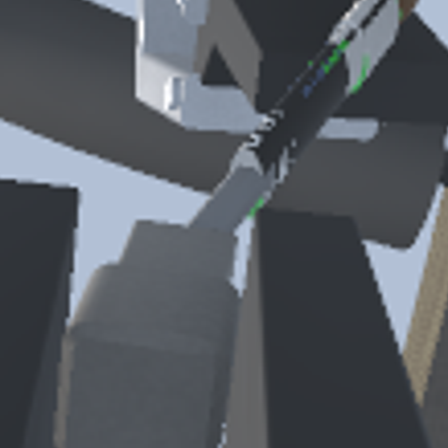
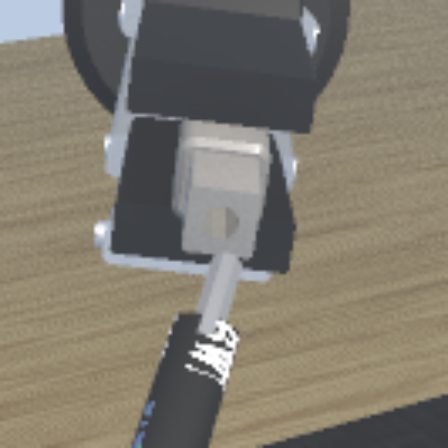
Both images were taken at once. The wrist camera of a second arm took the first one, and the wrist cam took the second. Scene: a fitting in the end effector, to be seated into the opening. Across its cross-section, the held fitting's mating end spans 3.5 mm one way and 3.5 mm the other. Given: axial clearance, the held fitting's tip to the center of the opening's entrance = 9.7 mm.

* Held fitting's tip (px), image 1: [202, 238]
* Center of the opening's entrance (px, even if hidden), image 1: [180, 273]
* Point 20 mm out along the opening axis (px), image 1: [206, 188]
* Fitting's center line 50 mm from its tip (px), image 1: [370, 28]
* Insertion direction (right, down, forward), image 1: [-0.10, 0.27, -0.96]
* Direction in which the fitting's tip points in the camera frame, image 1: [-0.36, 0.37, -0.85]
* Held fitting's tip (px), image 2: [226, 264]
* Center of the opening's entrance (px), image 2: [221, 222]
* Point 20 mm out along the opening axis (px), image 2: [222, 298]
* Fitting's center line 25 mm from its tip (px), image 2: [178, 419]
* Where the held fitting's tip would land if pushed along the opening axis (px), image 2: [226, 229]
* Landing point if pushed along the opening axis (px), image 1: [190, 282]

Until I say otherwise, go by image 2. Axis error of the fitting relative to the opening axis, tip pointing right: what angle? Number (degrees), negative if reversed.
11

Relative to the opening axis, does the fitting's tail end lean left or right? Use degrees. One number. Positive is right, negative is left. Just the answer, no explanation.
-11

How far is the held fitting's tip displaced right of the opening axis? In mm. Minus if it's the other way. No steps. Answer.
0.5

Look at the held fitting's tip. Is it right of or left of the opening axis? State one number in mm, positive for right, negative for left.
0.5

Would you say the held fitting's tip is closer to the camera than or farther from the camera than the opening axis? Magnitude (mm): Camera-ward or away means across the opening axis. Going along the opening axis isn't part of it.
Farther, 0.9 mm

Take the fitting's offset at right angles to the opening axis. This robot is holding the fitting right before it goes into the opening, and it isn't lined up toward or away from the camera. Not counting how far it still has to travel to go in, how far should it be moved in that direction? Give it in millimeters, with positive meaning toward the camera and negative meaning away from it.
+0.9 mm

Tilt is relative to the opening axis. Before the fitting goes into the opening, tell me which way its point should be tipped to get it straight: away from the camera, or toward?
Away

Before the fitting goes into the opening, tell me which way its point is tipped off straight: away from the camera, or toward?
Toward

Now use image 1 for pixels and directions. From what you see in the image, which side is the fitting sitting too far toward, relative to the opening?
The right

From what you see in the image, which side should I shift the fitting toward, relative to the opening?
The left
